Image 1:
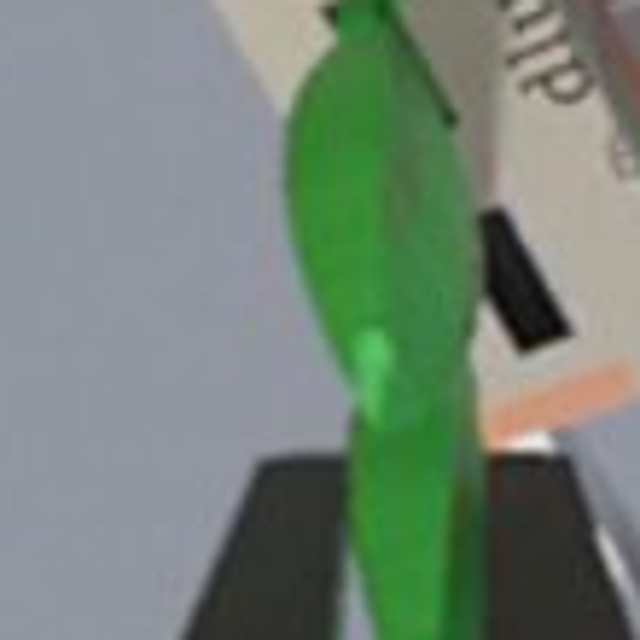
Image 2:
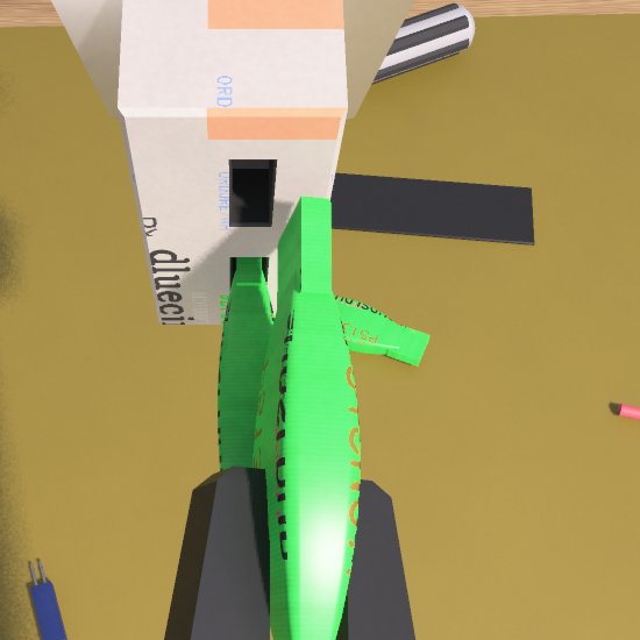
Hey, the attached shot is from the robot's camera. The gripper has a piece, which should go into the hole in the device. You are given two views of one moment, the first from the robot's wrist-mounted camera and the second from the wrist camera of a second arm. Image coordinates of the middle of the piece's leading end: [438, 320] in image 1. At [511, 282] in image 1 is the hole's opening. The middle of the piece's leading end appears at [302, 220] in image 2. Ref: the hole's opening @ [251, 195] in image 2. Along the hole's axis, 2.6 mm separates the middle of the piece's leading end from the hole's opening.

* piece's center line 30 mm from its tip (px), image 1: [430, 551]
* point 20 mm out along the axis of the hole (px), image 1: [516, 444]
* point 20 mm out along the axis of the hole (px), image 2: [253, 367]
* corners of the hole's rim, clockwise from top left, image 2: [231, 160], [274, 160], [269, 225], [231, 225]
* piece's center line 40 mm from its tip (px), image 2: [302, 599]
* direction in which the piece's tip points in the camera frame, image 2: [0.02, -0.97, 0.24]
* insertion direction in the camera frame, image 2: [0.00, -0.95, 0.32]
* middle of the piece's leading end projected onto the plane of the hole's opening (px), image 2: [302, 199]
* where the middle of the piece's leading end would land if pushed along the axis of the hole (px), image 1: [438, 300]
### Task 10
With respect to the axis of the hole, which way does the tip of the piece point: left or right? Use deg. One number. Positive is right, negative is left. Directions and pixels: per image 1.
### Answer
1
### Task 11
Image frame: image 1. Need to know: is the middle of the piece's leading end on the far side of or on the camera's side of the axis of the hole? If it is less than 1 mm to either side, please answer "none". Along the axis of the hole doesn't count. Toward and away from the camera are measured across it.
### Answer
far side
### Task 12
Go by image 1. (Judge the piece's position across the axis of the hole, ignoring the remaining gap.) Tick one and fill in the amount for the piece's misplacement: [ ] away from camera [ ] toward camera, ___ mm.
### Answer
Away from camera, 1.5 mm
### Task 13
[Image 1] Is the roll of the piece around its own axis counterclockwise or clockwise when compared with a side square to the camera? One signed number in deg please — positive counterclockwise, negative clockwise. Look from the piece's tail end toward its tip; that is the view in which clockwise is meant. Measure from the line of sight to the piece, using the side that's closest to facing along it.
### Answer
18
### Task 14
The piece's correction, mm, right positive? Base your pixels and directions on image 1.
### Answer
5.4 mm
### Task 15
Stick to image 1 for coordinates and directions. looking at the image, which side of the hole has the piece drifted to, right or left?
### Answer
left
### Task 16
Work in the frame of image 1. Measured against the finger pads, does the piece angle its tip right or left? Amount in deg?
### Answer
0°
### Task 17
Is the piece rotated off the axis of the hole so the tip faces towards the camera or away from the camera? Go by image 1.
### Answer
away
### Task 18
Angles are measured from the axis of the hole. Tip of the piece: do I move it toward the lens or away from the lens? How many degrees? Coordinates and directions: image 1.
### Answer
Toward the lens, 4°
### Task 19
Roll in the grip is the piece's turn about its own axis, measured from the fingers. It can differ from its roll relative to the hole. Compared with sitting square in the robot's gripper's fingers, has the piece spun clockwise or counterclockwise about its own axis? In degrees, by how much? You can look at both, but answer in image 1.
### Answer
counterclockwise, 15°
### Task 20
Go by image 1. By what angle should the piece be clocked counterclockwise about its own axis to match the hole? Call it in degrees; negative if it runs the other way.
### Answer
10
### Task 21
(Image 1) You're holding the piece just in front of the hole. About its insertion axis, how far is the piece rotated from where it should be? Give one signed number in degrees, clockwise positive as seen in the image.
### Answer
+10°
